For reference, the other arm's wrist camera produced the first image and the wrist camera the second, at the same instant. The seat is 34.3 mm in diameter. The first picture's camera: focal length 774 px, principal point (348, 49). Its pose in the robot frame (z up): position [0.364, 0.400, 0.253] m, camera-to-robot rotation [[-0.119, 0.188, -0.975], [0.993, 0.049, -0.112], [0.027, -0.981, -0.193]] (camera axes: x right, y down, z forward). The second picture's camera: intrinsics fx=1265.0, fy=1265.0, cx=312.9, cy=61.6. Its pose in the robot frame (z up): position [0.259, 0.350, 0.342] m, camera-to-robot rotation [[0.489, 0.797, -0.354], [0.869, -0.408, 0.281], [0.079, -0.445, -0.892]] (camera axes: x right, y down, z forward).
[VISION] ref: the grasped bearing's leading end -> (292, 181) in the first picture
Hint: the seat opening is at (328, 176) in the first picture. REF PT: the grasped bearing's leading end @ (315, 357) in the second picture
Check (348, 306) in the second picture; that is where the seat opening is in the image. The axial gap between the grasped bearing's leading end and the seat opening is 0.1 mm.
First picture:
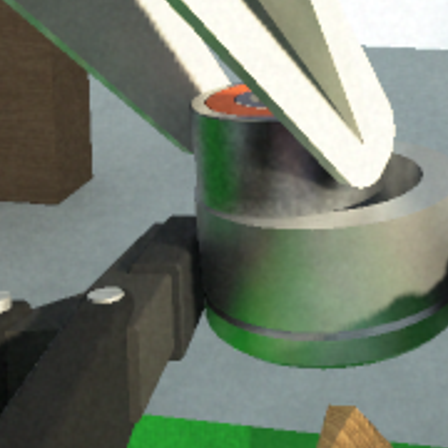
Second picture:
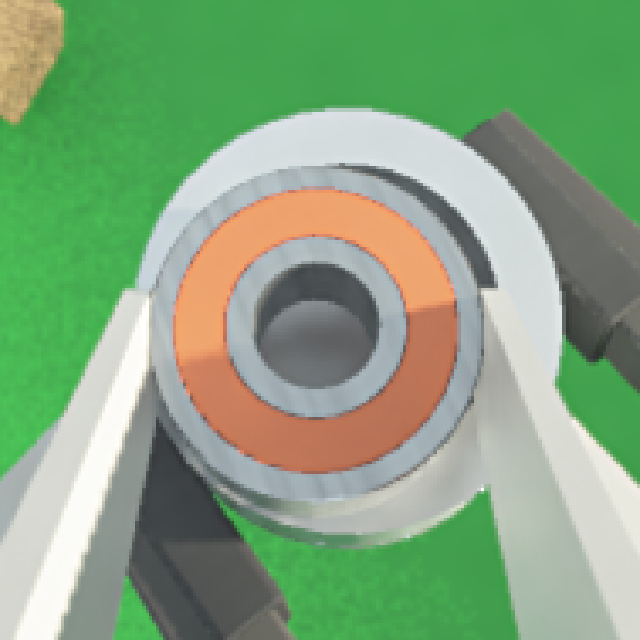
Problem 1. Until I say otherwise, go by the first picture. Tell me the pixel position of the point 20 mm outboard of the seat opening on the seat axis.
(321, 68)

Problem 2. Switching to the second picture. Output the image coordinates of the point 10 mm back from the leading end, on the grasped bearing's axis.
(315, 337)

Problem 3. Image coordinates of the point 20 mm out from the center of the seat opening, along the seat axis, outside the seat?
(353, 257)

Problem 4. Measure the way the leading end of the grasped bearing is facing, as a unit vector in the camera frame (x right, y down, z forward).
[0.00, 0.42, 0.91]

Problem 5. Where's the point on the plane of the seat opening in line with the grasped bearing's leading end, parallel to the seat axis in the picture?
(315, 357)

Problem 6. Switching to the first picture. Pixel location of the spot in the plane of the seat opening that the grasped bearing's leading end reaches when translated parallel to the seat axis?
(292, 182)

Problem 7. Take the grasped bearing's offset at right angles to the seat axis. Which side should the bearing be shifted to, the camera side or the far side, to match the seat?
The far side, 2.0 mm.

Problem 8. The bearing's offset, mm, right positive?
-6.4 mm

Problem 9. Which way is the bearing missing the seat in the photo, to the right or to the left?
It's missing it to the left.

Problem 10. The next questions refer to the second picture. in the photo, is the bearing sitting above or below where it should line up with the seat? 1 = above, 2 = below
2

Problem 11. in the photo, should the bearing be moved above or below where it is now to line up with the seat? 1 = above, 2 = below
1
